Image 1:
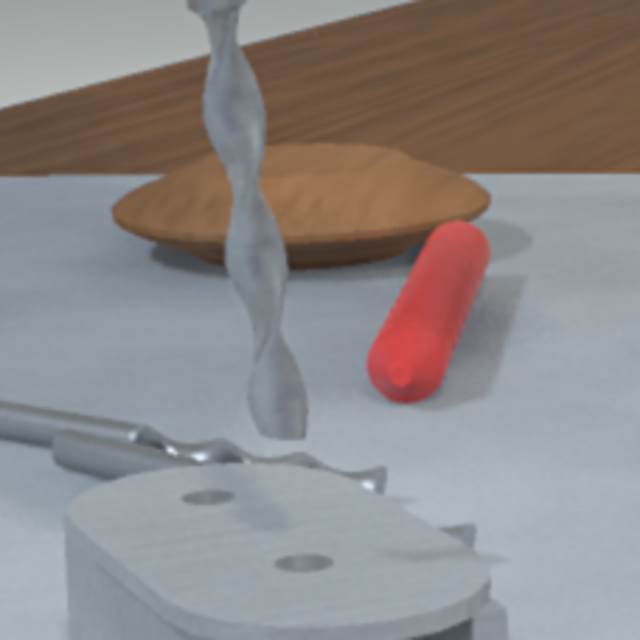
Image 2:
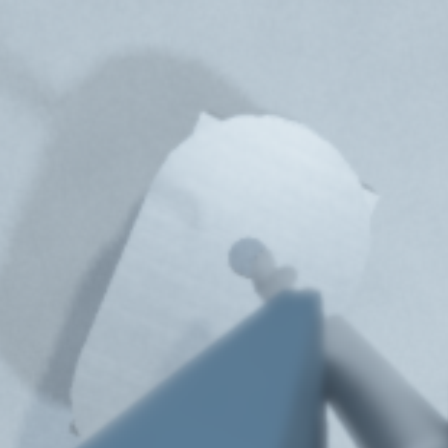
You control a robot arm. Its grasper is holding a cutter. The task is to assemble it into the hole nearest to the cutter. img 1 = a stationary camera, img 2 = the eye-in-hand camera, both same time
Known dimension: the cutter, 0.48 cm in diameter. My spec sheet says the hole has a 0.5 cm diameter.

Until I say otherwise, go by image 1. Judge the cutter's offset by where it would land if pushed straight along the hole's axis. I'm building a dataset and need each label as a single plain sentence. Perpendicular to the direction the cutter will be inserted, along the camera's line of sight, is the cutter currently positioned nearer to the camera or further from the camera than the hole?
It is positioned nearer to the camera.

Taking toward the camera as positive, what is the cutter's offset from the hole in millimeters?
2.0 mm

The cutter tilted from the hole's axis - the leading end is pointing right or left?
Right

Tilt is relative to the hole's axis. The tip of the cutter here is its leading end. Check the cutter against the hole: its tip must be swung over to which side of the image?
Left

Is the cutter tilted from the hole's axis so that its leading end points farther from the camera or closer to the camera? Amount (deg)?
6° farther

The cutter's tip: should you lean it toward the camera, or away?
toward

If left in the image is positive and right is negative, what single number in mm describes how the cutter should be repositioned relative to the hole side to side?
-1.3 mm

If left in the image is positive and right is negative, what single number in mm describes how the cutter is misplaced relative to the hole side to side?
+1.3 mm
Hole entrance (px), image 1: (304, 563)
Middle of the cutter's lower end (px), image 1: (282, 434)
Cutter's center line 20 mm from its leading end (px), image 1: (246, 197)
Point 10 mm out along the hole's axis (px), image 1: (299, 444)
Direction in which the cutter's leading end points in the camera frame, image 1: [0.14, 0.95, 0.26]
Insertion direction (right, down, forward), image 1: [0.04, 0.99, 0.16]
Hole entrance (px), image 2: (249, 257)
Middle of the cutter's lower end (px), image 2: (267, 270)
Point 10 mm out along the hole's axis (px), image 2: (245, 272)
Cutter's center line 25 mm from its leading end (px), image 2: (305, 318)
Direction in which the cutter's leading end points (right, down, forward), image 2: [-0.25, -0.26, 0.93]
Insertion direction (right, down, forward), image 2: [-0.10, -0.27, 0.96]
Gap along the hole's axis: 11.3 mm
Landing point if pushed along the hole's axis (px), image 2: (269, 254)
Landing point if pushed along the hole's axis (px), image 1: (287, 571)
